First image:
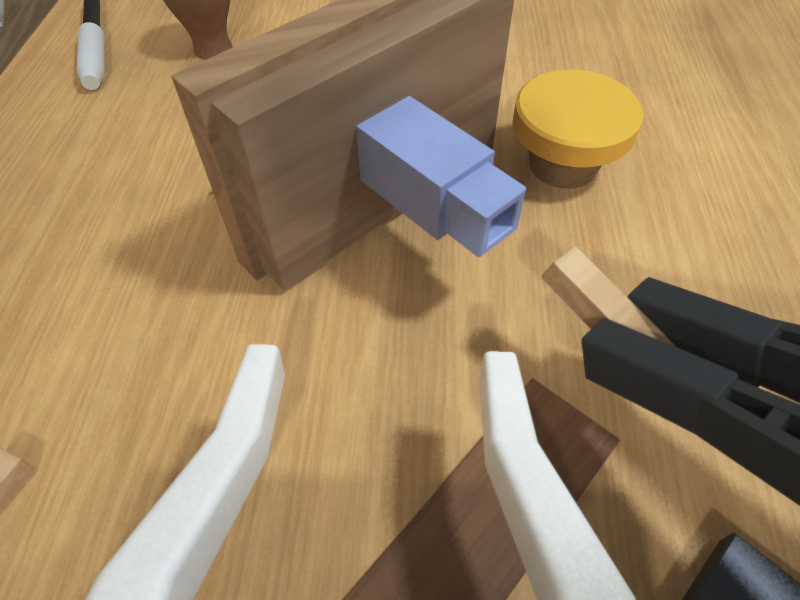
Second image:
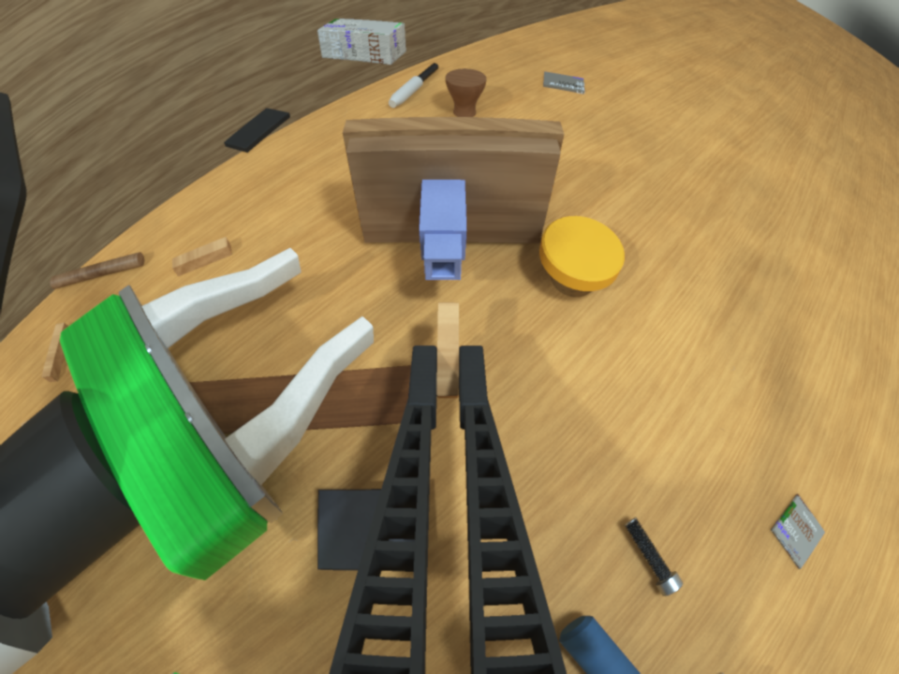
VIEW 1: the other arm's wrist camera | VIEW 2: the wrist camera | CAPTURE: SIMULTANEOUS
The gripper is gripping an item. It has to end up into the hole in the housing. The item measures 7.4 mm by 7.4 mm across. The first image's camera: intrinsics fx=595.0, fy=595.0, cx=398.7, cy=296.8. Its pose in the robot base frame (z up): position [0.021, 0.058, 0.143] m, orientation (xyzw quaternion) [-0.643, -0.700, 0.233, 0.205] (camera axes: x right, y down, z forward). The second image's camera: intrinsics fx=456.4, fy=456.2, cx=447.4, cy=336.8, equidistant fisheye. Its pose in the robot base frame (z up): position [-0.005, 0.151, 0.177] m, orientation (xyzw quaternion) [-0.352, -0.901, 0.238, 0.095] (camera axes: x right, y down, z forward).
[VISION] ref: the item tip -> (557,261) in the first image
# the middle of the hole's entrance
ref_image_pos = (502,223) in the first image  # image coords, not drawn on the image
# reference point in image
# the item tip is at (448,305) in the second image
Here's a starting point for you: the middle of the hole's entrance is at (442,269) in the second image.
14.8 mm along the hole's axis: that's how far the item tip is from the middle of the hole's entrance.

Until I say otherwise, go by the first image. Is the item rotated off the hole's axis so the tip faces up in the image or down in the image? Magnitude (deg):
10° up

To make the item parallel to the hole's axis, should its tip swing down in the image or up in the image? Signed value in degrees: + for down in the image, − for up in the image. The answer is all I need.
10

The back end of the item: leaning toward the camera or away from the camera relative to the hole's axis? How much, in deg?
12° away

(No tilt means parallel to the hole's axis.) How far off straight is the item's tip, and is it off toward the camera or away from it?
12°, toward the camera
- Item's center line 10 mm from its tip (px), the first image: (589,293)
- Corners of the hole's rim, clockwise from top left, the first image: (492,220), (517,202), (512,227), (488,245)
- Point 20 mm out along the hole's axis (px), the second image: (442,314)
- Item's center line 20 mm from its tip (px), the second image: (448,359)
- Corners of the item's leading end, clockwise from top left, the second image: (438,302), (458,302), (458,308), (438,308)
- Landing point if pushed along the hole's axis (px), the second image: (448,273)
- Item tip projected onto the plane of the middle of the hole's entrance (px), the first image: (507,225)

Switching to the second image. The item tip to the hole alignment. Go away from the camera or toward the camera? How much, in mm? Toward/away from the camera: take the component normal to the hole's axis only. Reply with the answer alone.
2.1 mm toward

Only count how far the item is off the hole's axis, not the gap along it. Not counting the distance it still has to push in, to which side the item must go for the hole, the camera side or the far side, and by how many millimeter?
To the camera side, 2.1 mm.
